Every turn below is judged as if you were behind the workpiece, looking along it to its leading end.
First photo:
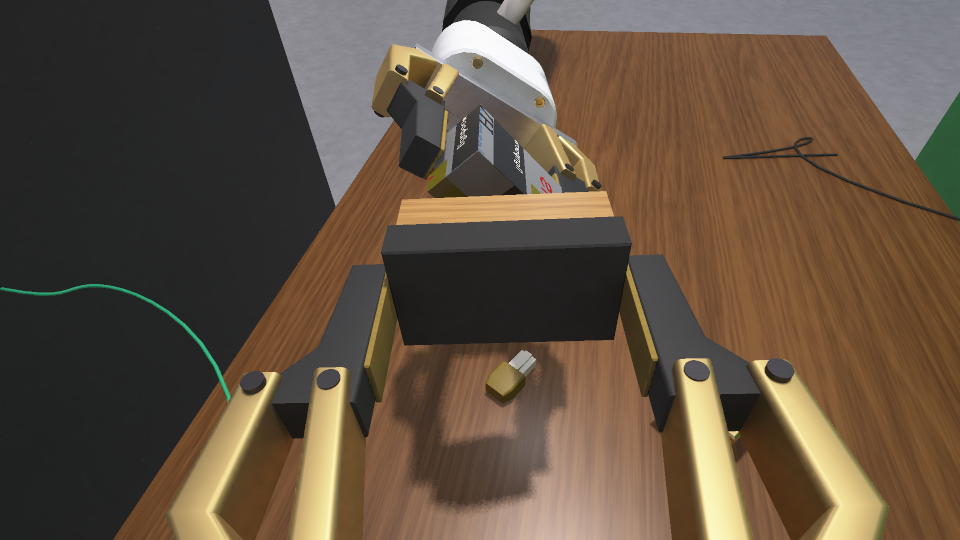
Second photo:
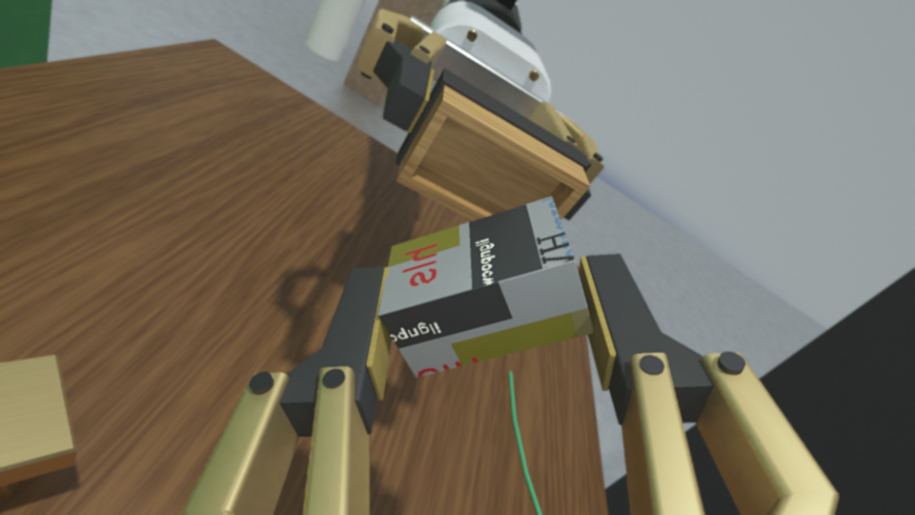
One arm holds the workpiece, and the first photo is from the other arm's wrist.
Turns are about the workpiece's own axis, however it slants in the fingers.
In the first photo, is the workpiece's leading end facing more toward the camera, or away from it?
Toward
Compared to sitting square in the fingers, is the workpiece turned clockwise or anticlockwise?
Anticlockwise
